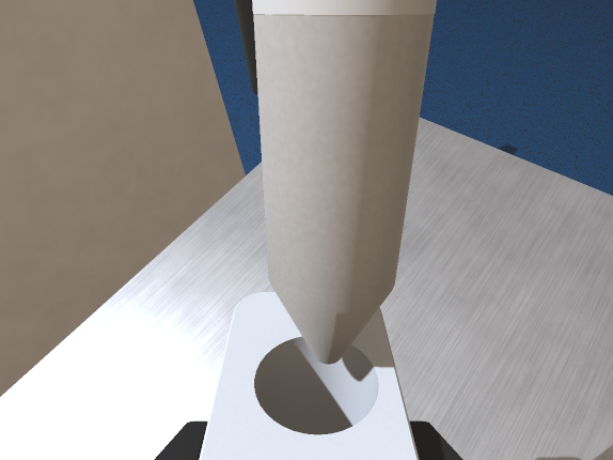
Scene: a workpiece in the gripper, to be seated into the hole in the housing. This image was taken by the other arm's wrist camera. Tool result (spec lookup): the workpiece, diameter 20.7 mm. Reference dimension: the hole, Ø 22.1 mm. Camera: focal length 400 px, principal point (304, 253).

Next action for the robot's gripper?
Shift the workpiece 2 mm left and 5 mm towards the camera. Then slide it straight in.
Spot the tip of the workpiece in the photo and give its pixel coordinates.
(327, 353)
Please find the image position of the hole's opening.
(316, 378)
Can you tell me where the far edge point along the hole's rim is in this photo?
(318, 335)
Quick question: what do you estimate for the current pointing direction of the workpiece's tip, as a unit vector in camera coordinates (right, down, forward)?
[0.00, 0.85, 0.52]
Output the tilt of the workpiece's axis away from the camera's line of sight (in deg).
44°
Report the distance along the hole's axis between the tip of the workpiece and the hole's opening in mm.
1 mm
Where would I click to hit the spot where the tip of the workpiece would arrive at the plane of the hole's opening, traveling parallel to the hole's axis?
(327, 356)
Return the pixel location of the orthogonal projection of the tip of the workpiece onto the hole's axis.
(316, 375)
